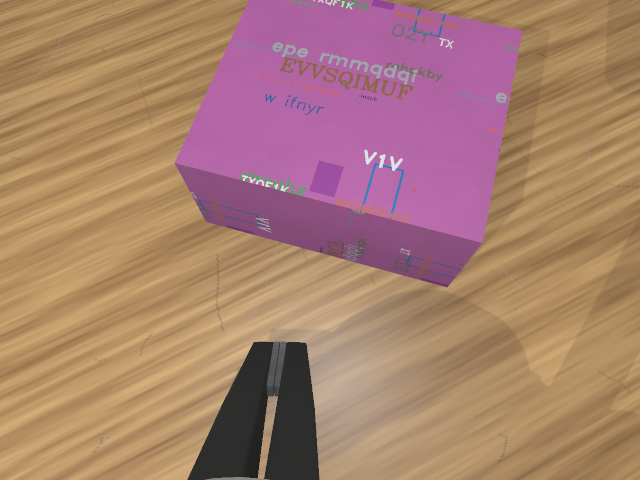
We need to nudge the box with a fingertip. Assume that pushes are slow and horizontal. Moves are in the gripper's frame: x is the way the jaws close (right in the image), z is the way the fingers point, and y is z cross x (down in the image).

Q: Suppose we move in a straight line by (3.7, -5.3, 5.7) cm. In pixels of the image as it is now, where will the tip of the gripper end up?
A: (380, 154)

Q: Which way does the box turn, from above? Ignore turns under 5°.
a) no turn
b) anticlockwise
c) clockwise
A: b
